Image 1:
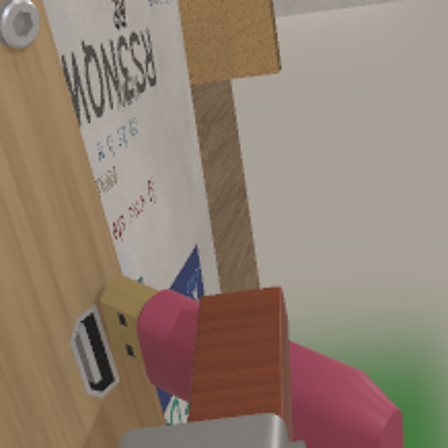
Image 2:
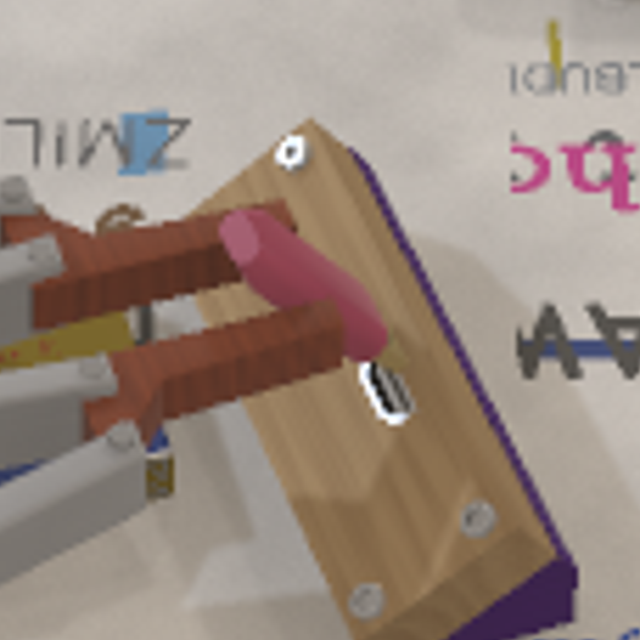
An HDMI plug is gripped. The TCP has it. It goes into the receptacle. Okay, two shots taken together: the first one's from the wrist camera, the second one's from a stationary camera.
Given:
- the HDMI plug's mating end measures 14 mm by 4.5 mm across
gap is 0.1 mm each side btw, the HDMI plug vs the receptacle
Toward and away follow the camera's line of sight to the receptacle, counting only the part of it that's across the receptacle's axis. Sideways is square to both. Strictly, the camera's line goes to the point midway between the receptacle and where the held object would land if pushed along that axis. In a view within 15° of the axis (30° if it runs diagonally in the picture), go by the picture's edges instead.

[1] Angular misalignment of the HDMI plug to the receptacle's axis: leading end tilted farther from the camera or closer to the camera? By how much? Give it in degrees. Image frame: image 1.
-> 3 degrees closer
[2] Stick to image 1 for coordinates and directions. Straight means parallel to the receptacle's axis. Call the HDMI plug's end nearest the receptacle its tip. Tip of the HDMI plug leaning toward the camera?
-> Yes
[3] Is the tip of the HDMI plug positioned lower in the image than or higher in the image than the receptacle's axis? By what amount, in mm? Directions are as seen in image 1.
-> 6.7 mm higher
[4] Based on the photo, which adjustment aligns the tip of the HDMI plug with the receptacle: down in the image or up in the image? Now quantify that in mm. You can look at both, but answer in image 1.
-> 6.7 mm down
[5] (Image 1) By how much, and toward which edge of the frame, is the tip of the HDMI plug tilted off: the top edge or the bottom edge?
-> 2° toward the top edge
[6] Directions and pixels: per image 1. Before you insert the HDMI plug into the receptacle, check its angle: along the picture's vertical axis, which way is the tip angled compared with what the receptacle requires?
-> Up
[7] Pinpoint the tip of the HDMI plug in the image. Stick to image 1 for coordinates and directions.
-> (115, 316)
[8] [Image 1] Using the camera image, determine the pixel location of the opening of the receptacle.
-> (93, 356)
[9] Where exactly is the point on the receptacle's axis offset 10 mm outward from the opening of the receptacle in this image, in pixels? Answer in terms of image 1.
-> (140, 376)
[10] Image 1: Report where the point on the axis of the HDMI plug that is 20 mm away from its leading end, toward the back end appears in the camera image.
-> (218, 364)
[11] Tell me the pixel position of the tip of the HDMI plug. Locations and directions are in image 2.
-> (383, 342)
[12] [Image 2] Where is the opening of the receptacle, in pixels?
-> (386, 386)
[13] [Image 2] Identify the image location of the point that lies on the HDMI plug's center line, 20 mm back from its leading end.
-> (326, 300)
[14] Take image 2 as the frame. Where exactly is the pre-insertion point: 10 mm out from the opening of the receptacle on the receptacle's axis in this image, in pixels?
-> (356, 363)
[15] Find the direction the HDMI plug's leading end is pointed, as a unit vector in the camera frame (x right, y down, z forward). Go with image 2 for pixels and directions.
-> [0.52, 0.25, 0.81]
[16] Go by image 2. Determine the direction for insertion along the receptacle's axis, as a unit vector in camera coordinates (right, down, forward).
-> [0.55, 0.31, 0.78]
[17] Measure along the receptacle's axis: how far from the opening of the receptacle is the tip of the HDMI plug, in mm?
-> 2.9 mm
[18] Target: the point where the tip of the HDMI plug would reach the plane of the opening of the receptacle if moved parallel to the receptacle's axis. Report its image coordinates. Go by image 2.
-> (392, 348)
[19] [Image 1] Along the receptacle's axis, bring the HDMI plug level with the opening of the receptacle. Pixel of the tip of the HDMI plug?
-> (102, 311)
